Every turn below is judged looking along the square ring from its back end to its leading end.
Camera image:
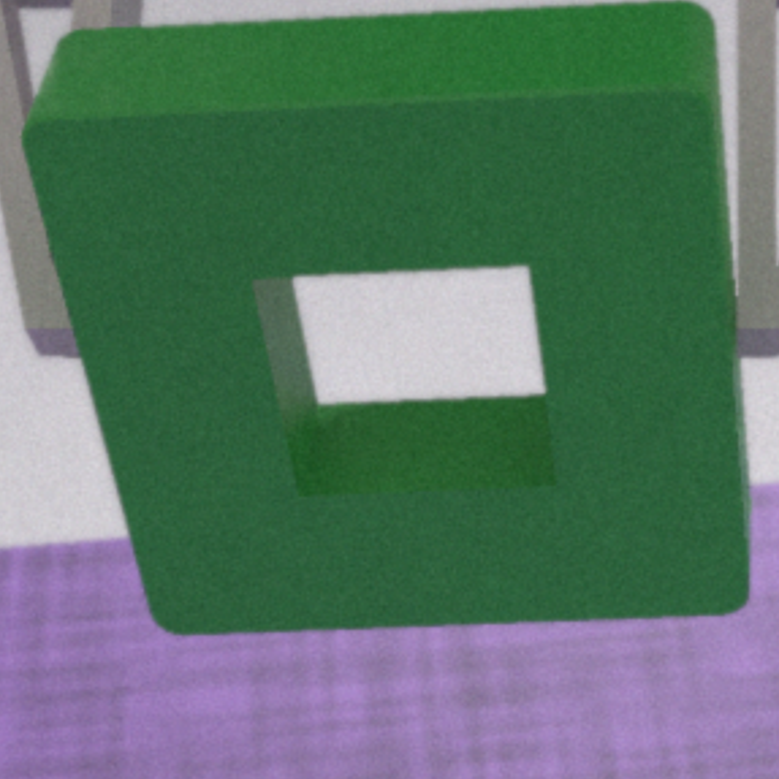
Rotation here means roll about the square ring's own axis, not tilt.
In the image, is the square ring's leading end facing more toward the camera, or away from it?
Toward

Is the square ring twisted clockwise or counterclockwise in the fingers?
Clockwise

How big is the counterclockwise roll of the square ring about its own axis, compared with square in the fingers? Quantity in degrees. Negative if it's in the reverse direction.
-3.5
